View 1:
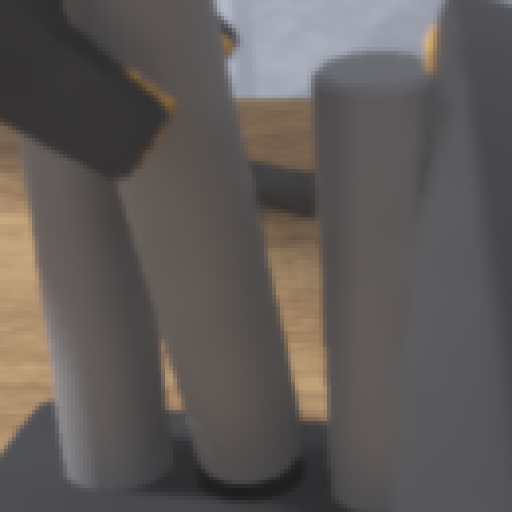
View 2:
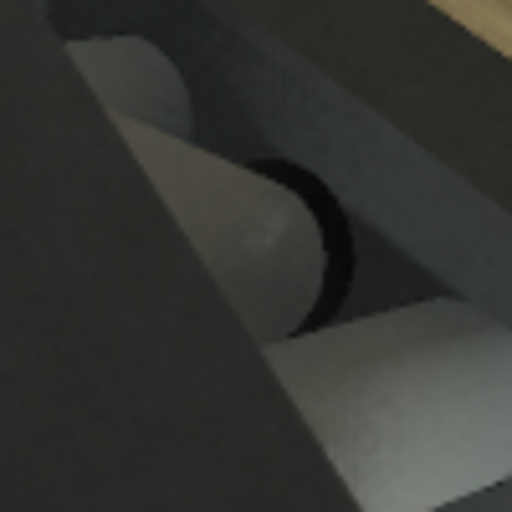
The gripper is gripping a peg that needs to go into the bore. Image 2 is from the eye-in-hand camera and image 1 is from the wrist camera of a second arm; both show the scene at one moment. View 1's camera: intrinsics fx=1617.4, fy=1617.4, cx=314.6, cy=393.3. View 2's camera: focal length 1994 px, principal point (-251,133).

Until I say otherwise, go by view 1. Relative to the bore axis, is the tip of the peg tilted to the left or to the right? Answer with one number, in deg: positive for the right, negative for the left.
6

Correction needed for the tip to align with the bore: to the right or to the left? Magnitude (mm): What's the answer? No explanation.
Left, 0.5 mm

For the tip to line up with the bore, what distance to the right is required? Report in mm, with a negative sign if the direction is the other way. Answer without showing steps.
-0.5

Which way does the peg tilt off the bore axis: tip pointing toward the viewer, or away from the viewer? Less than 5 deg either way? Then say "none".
Away

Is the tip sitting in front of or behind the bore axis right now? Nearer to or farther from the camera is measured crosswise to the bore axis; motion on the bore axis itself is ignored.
Behind

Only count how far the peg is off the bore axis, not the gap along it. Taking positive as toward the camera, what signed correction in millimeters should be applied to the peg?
+1.4 mm
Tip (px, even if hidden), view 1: (251,444)
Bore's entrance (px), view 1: (250,472)
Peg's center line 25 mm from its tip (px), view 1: (225,341)
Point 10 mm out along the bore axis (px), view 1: (246,419)
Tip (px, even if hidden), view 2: (241,265)
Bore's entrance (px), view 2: (274,248)
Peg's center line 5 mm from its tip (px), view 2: (220,258)
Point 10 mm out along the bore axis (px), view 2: (213,262)
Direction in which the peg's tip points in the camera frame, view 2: [0.60, 0.20, 0.77]
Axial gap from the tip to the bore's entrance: 4.4 mm
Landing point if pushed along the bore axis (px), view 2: (268,259)
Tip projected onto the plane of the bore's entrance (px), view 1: (252,467)

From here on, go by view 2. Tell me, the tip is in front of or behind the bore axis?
Behind
